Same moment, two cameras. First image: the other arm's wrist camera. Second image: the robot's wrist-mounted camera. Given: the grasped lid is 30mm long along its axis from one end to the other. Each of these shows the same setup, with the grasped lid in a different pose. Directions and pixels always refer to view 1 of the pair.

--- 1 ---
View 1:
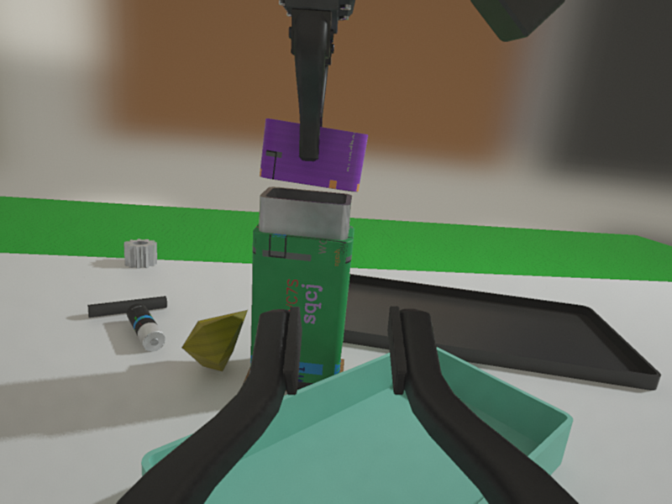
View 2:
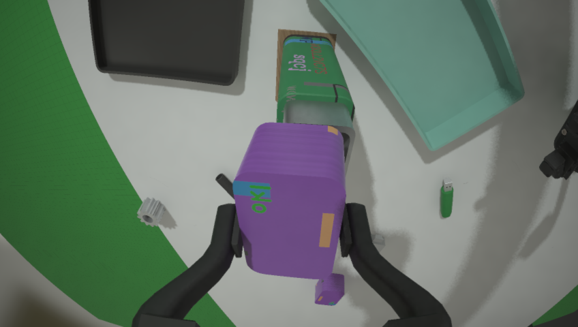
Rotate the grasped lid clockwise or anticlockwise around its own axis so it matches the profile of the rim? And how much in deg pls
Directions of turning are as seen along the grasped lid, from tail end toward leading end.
4° clockwise
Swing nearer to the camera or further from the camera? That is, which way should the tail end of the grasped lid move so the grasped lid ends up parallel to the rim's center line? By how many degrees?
6° nearer
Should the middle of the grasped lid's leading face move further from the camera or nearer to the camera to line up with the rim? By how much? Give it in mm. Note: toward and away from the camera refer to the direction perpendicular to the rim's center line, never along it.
7.0 mm nearer
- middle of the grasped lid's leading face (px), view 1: (309, 182)
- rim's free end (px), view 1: (307, 195)
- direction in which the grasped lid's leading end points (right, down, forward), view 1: [-0.15, 0.96, 0.24]

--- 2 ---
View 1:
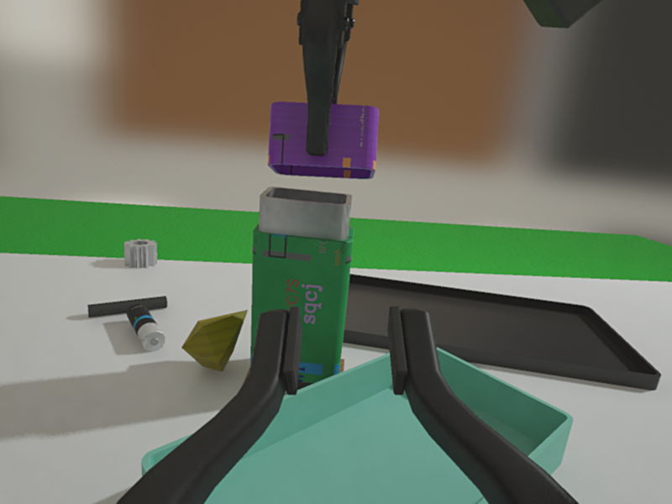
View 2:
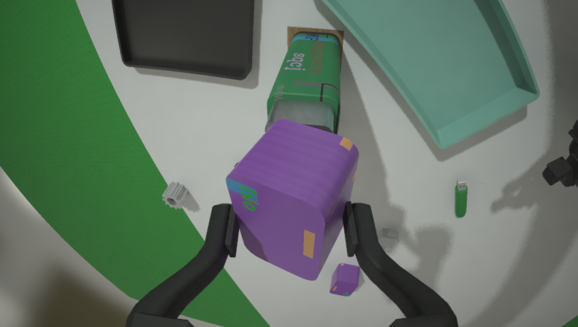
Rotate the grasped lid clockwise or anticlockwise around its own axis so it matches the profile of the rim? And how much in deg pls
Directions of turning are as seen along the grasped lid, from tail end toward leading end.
0°
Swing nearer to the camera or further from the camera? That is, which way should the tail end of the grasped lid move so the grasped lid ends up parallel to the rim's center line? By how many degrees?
20° nearer
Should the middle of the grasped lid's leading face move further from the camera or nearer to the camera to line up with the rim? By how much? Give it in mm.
8.2 mm further
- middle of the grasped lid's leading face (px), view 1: (322, 172)
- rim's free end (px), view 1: (307, 195)
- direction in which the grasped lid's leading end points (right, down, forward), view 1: [-0.06, 1.00, 0.01]

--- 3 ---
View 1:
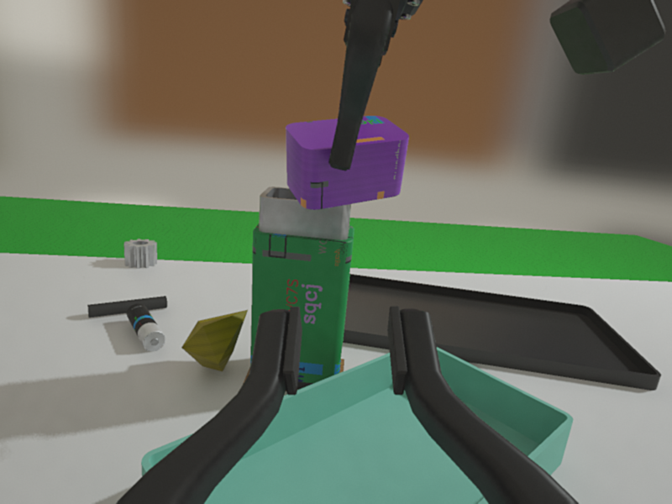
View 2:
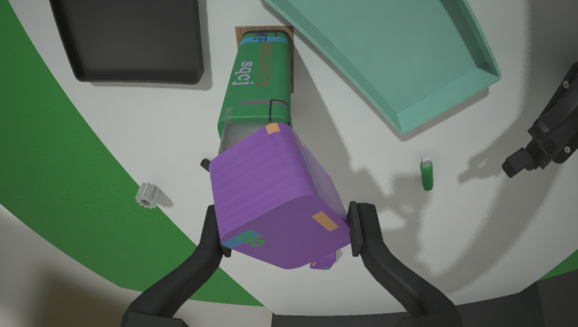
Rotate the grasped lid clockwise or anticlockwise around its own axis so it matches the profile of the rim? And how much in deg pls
27° clockwise
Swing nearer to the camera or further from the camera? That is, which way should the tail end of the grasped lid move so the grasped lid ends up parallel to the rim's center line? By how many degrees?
16° further
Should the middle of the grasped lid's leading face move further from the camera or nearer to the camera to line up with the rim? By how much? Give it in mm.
12.9 mm further
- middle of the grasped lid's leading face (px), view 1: (343, 187)
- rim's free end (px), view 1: (307, 195)
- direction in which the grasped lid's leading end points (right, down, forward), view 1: [-0.05, 0.81, 0.59]
